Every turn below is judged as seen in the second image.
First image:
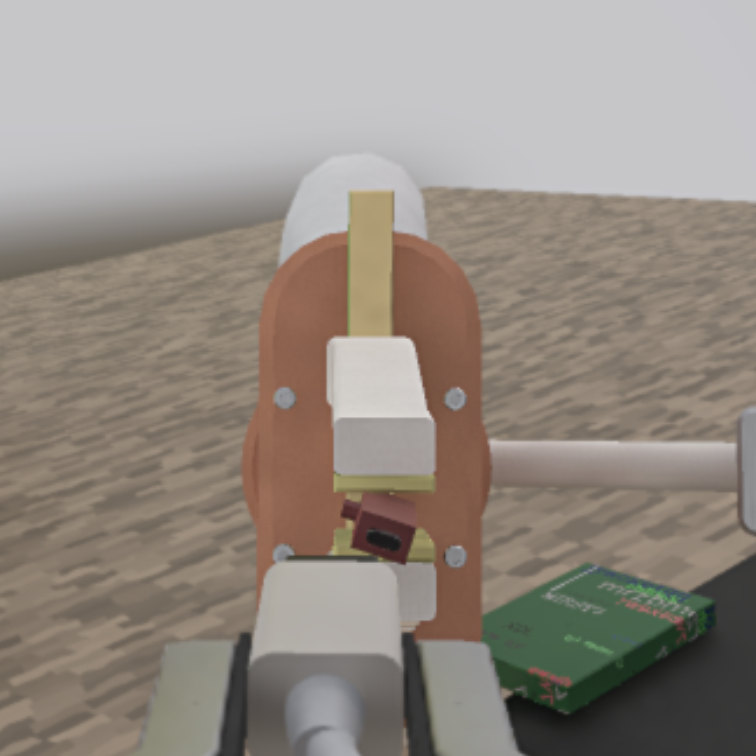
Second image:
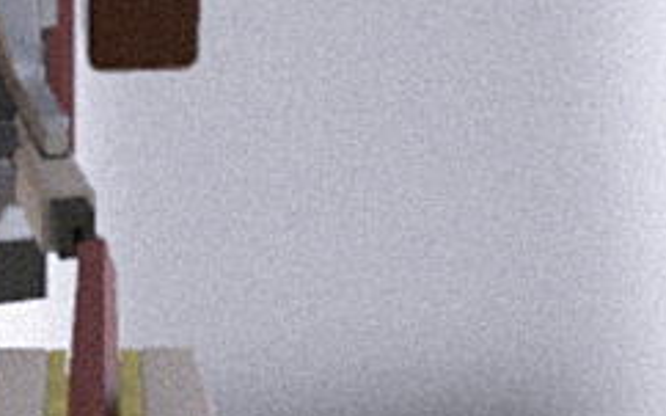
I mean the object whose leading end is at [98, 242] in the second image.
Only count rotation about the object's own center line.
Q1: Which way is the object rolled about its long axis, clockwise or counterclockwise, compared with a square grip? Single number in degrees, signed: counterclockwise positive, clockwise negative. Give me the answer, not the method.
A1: +18
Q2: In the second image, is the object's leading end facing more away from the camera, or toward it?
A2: Away
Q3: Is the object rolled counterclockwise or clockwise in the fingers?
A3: Counterclockwise
